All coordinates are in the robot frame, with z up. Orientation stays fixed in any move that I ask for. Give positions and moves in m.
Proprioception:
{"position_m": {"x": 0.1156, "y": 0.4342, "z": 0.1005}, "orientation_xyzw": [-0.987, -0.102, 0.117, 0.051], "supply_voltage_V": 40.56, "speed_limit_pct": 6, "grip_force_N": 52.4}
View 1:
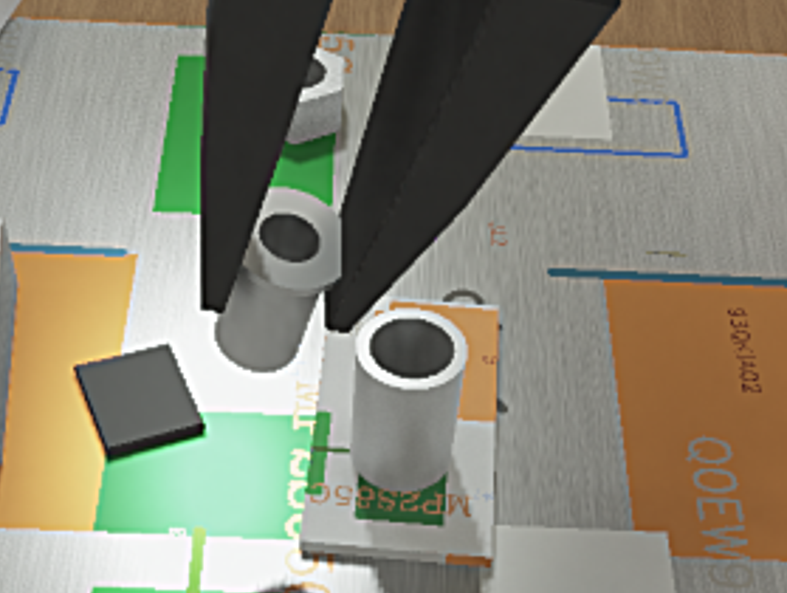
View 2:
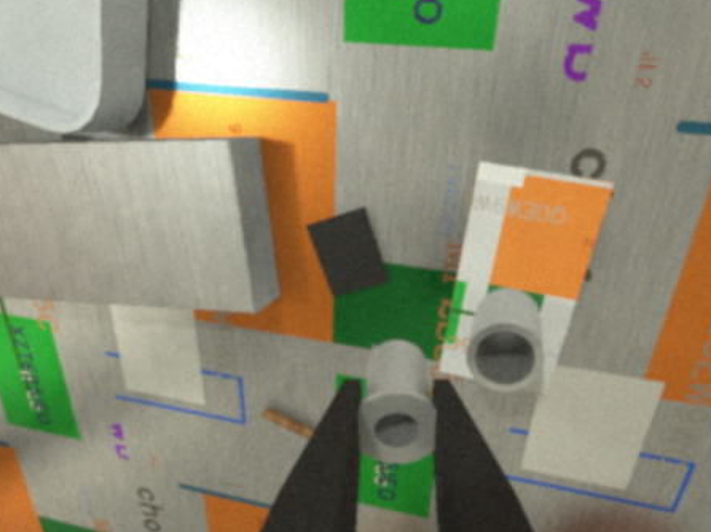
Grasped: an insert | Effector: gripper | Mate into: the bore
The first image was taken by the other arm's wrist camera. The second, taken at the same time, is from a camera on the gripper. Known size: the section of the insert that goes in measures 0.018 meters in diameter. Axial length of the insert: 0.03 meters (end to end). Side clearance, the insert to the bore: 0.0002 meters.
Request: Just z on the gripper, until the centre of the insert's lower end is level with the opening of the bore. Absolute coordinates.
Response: {"x": 0.1156, "y": 0.4342, "z": 0.0945}
